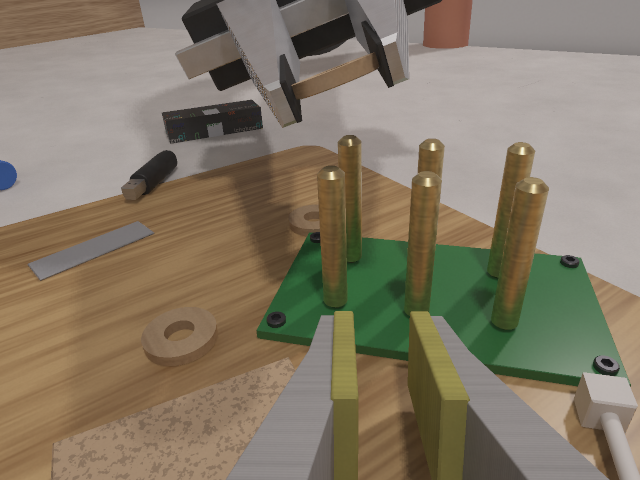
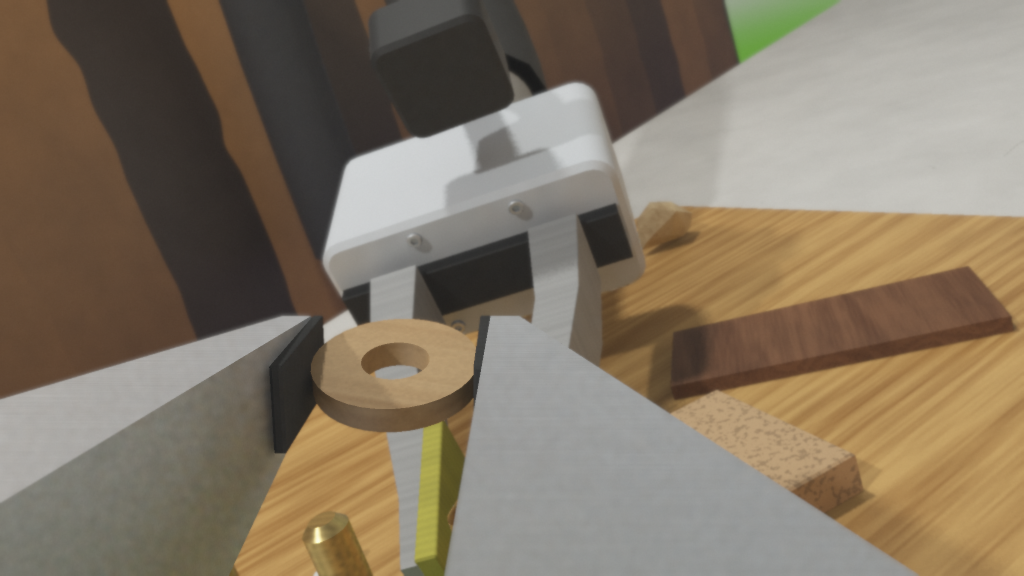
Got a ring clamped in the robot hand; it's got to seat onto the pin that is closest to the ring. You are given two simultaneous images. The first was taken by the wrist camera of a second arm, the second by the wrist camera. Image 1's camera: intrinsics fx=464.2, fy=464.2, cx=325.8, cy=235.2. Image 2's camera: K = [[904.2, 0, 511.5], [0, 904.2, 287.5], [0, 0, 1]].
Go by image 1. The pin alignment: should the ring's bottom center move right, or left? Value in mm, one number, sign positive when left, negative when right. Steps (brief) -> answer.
Bottom at [337, 83], pin at [330, 168]
Gap along the axis ≈ 24.5 mm
Pushed straight on, it lands at [339, 164]
Its miss has a component of 9.2 px right
Scale that way ≈ 3.23 px/mm
Offset = 9.2 / 3.23 = 2.8 mm
Answer: 2.8
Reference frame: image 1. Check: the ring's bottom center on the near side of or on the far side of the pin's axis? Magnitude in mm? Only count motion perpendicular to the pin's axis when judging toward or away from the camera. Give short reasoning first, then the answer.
Image 1: bottom at [337, 83], pin at [330, 168]
Image 2: bottom at [397, 383], pin at [468, 501]
Let g be the gap along the axis, d the offset away from image 1's camera, and s the offset to the right in image 1
s ≈ 2.8 mm
In image 1 it looks 23.9 mm out along the axis: 0.92 g + 0.39 d = 23.9
In image 2 it looks 20.5 mm out along the axis: 0.88 g - 0.45 d + 0.13 s = 20.5
Solving: g = 24.6 mm, d = 3.3 mm
Answer: 3.3 mm to the far side
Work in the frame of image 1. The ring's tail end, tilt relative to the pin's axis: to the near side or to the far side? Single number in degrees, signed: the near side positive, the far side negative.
-10
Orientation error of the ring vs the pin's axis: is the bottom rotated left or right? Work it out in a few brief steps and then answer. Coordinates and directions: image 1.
Bottom at [337, 83]
10 mm back along its center line: [325, 48]
If it were straight, that would be at [336, 46]
The difference has a component of 11.4 px left
At about 3.61 px/mm, that's 11.4 / 3.61 = 3.2 mm
Its tail end leans asin(3.2 / 10) = 19° that way, so its bottom points right
Answer: right
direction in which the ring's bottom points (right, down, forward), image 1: [0.35, 0.88, 0.33]
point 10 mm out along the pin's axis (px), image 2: [448, 449]
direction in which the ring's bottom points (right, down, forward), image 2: [0.00, 0.88, 0.47]
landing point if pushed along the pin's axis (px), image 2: [449, 516]
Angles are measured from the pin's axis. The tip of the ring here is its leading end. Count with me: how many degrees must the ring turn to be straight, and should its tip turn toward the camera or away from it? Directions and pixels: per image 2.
15 degrees, toward the camera.
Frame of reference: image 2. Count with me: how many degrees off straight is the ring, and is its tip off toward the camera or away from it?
15 degrees, away from the camera.
